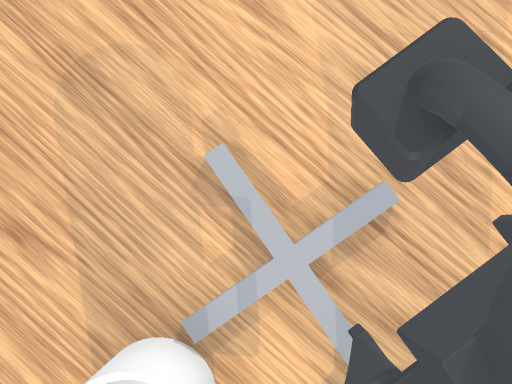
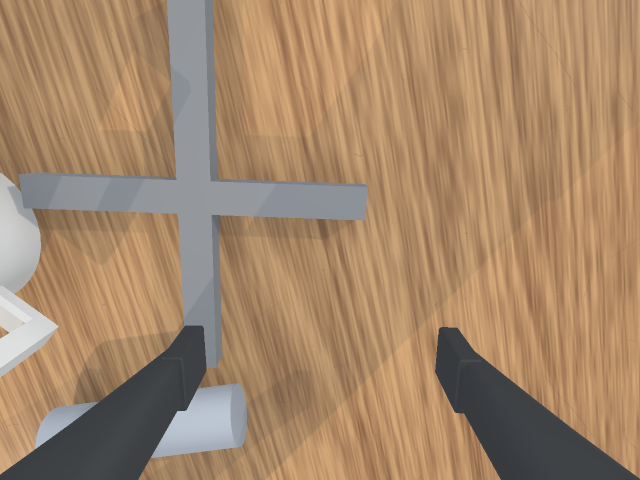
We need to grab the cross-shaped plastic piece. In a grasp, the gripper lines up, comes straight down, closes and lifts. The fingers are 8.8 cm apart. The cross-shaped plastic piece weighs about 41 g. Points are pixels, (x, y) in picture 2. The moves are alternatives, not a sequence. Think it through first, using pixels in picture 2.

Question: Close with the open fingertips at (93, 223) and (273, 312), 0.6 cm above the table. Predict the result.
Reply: Way in: a finger hits the cross-shaped plastic piece at (91, 205).
Answer: A finger hits the cross-shaped plastic piece on the way in.

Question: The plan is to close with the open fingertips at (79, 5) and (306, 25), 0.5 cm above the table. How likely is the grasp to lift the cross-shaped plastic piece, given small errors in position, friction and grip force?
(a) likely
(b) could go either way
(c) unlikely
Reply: Way in: clear.
The fingers overlap it by 0.6 cm from their tips.
Width at the pads: 1.4 cm
Once gripped, the pads press on it head-on.
Weight: about 41 g
Center of mass: (198, 195), 7.0 cm horizontally from the middle of where it's gripped
The pads can hold that.
Answer: a

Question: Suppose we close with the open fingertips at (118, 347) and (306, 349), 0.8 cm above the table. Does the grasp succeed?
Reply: Way in: clear.
The fingers overlap it by 0.3 cm from their tips.
Width at the pads: 1.3 cm
Once gripped, the pads press on it head-on.
Weight: about 41 g
Center of mass: (198, 195), 7.2 cm horizontally from the middle of where it's gripped
The pads can hold that.
Answer: Yes

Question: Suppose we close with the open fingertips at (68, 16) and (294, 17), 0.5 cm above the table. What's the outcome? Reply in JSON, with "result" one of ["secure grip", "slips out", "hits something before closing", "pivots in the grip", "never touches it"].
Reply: Way in: clear.
The fingers overlap it by 0.7 cm from their tips.
Width at the pads: 1.3 cm
Once gripped, the pads press on it head-on.
Weight: about 41 g
Center of mass: (198, 195), 7.0 cm horizontally from the middle of where it's gripped
The pads can hold that.
Answer: {"result": "secure grip"}

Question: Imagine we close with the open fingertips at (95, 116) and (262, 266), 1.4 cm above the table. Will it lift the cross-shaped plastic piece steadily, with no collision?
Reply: Way in: clear.
Between the pads: nothing. They close 0.2 cm short of it.
Answer: No.
